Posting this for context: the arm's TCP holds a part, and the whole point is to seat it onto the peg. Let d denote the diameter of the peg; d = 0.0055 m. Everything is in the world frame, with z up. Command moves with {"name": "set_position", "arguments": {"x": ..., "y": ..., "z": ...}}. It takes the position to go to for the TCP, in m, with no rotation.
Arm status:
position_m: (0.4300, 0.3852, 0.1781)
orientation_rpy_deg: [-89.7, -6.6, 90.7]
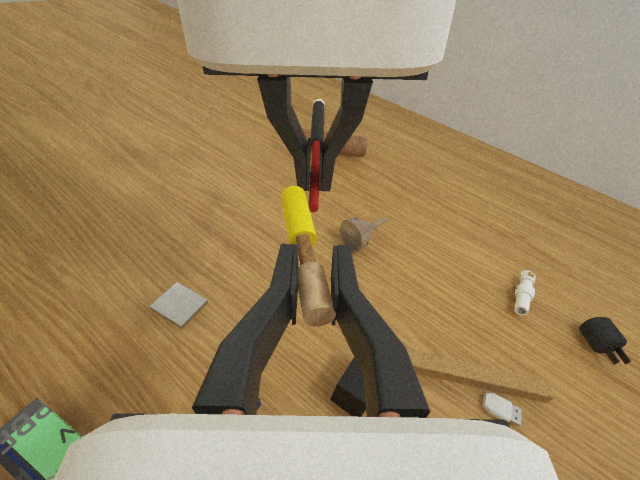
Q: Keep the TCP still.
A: {"name": "set_position", "arguments": {"x": 0.4300, "y": 0.3852, "z": 0.1781}}
